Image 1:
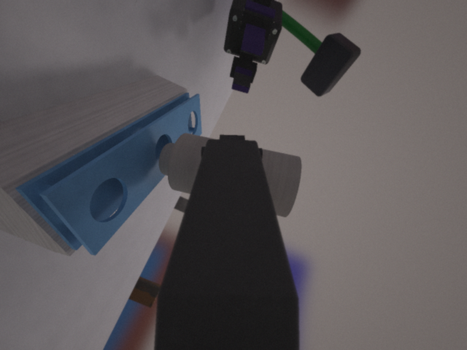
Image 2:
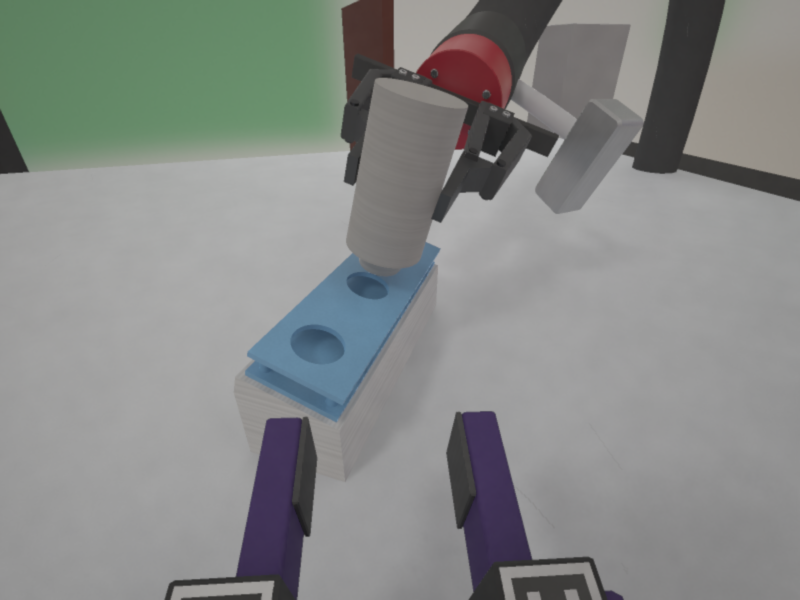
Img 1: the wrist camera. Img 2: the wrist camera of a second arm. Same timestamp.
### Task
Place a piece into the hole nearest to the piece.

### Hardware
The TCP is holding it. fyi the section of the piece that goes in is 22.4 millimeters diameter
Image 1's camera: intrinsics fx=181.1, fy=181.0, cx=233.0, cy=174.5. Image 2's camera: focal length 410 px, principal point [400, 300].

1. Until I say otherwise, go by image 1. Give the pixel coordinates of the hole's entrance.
[164, 149]
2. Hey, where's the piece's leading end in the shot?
[167, 158]
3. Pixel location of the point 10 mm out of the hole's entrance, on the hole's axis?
[177, 152]
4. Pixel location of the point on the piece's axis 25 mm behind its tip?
[202, 166]
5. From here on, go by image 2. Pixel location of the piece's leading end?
[379, 264]
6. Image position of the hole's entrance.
[368, 285]
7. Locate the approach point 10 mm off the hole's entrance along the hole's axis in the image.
[373, 269]
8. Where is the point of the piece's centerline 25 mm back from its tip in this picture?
[390, 221]
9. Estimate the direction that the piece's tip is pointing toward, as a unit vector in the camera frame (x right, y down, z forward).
[-0.23, 0.78, 0.58]
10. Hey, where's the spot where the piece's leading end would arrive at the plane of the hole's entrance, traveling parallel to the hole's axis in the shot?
[375, 276]
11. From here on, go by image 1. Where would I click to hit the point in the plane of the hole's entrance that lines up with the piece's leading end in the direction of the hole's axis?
[156, 156]
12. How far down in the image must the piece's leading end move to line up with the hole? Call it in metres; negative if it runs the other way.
-0.0058
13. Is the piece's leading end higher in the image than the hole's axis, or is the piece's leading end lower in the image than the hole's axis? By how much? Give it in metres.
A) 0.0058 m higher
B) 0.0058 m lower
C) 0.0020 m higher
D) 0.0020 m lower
B
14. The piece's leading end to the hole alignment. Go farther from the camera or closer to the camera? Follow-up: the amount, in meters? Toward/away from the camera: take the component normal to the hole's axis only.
0.0083 m farther
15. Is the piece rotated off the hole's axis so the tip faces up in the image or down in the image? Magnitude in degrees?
3° up
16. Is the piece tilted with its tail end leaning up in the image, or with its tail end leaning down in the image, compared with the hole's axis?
down
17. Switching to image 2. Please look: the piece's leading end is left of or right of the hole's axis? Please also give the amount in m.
0.0024 m right
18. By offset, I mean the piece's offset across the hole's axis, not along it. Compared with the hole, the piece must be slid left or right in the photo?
Left
